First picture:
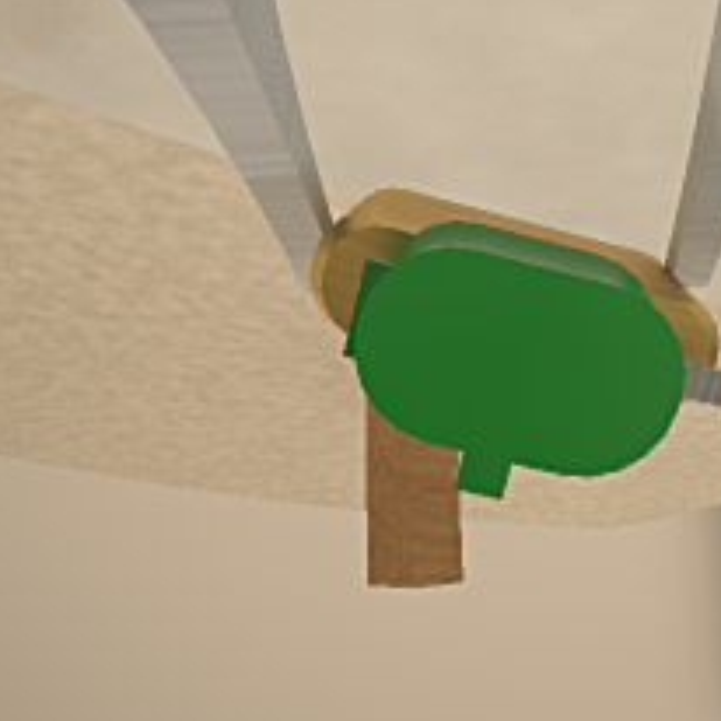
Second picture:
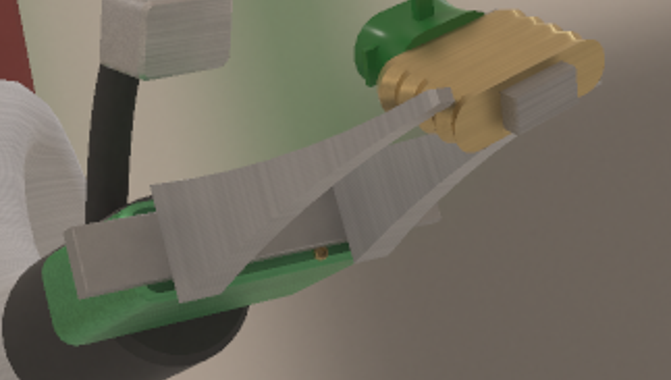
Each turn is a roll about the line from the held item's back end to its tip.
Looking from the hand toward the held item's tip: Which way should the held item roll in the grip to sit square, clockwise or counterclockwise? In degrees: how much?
Counterclockwise, 17°
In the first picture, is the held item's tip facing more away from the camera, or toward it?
Away
